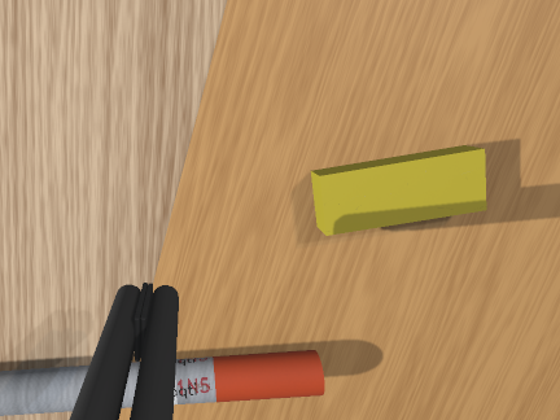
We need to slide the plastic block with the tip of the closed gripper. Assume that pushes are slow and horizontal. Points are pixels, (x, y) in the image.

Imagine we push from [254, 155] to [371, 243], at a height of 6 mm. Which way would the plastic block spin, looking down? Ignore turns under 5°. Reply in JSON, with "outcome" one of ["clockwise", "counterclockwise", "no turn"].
{"outcome": "counterclockwise"}
